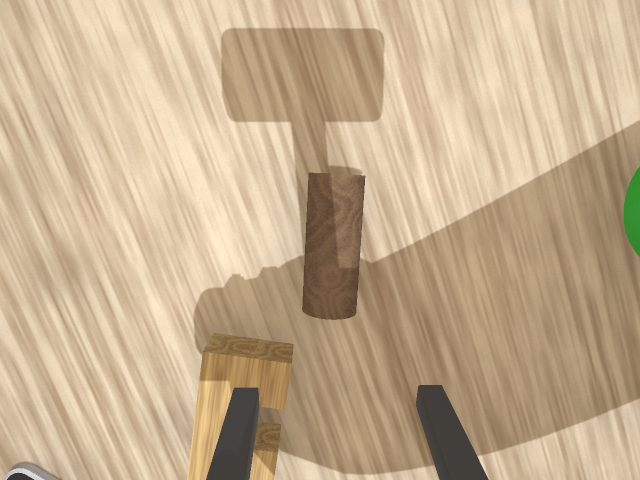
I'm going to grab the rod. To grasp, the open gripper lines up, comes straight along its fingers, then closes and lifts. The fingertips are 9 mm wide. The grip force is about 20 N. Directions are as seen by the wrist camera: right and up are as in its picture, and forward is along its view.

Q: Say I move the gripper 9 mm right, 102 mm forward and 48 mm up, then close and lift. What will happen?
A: It's held firmly, and lifts cleanly.

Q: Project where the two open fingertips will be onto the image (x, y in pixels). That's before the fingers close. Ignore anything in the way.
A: (301, 246) and (391, 245)

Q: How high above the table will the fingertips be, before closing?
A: 19 mm
